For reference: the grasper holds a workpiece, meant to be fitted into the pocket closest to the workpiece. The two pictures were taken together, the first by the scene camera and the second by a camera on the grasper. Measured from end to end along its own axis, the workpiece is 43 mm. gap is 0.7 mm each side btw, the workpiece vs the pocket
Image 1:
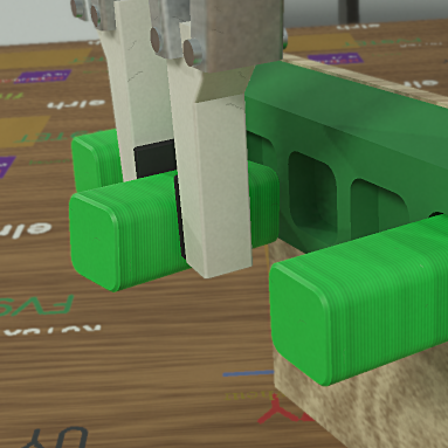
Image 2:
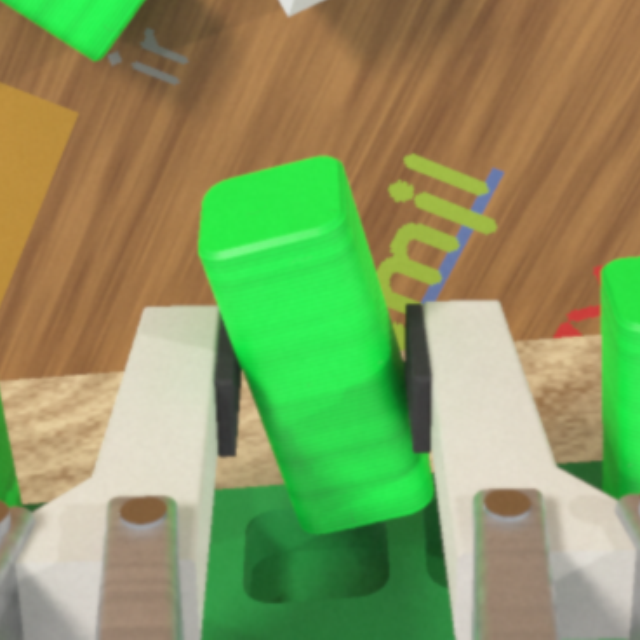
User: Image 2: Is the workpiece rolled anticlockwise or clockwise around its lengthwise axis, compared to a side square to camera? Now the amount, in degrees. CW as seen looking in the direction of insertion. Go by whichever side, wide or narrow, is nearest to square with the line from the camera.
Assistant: 10 degrees clockwise
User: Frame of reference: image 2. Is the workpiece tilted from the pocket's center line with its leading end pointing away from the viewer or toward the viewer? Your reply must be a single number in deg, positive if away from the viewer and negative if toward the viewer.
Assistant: 4
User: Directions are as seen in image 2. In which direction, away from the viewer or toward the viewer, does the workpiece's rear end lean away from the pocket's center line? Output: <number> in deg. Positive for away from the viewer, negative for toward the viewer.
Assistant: -4
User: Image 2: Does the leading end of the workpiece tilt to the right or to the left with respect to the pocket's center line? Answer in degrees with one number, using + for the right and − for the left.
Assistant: 11
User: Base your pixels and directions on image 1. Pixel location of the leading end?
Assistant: (254, 198)
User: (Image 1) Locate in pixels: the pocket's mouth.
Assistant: (312, 197)
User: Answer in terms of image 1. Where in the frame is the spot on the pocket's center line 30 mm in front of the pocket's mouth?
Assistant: (192, 228)
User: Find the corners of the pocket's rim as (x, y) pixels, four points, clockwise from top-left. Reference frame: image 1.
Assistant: (287, 147), (336, 167), (338, 250), (290, 224)
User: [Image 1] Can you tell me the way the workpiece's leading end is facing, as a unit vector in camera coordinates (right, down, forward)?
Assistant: [0.77, -0.17, 0.62]
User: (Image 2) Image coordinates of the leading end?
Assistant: (365, 480)
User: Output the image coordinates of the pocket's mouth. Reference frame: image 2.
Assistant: (315, 551)
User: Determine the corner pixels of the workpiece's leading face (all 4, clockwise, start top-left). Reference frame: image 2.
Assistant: (303, 453), (421, 426), (431, 509), (305, 538)
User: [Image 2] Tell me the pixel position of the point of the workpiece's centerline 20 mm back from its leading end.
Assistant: (323, 358)
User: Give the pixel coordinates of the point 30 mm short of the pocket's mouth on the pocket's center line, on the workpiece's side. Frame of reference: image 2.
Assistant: (295, 355)
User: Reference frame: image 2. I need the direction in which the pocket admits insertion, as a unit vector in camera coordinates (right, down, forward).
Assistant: [0.08, 0.91, 0.41]
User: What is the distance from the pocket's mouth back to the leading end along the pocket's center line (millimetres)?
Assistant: 10.6
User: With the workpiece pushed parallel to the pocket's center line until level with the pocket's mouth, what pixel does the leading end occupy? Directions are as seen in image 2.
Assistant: (371, 547)
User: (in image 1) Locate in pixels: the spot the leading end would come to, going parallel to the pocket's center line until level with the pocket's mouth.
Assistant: (294, 188)
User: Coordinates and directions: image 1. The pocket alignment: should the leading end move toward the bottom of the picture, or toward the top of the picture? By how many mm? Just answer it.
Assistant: 2.9 mm down
